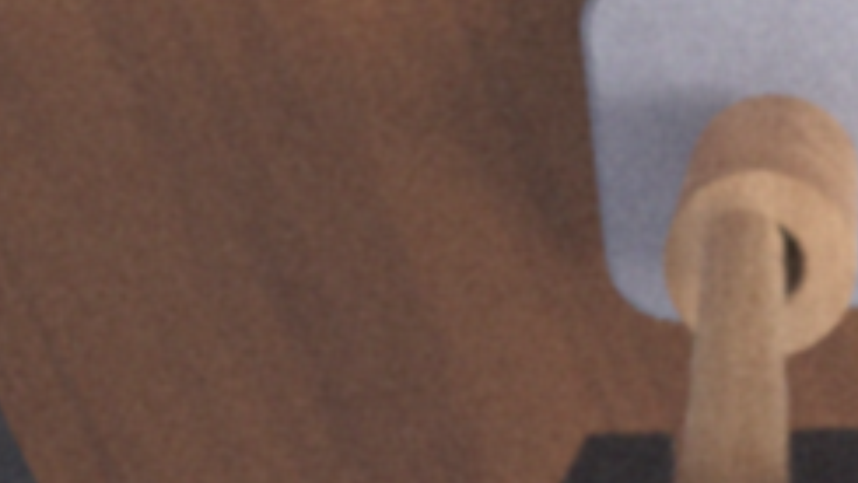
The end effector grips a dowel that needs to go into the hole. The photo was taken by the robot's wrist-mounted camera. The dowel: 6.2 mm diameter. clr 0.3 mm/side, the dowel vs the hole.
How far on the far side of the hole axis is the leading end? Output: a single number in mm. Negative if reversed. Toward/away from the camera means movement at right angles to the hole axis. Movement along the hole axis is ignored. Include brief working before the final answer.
Leading end at (743,247), hole at (760,265)
Gap along the axis ≈ 1.2 mm
Pushed straight in, it lands at (744,241)
Its miss has a component of 20.9 px towards the camera
Scale that way ≈ 12.31 px/mm
Offset = 20.9 / 12.31 = 1.7 mm
Answer: -1.7

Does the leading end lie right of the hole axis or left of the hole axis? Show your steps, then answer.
Leading end at (743,247), hole at (760,265)
Gap along the axis ≈ 1.2 mm
Pushed straight in, it lands at (744,241)
Its miss has a component of 19.6 px left
Scale that way ≈ 12.84 px/mm
Offset = 19.6 / 12.84 = 1.5 mm
Answer: left

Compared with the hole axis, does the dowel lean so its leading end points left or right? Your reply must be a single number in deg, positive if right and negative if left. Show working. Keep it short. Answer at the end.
Leading end at (743,247)
30 mm back along its center line: (736,426)
If it were straight, that would be at (708,431)
The difference has a component of 26.7 px right
At about 16.06 px/mm, that's 26.7 / 16.06 = 1.7 mm
Its back end leans asin(1.7 / 30) = 3° that way, so its leading end points left
Answer: -3

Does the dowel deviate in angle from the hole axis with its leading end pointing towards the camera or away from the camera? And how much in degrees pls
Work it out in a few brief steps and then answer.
If it were straight, the dowel would be seen about 22° from end-on
It's seen about 21° from end-on
Its back end leans 22 - 21 = 1° towards the camera, so its leading end points away from the camera
Answer: 1° away
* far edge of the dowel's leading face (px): (736,285)
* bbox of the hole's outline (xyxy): [716, 223, 803, 306]
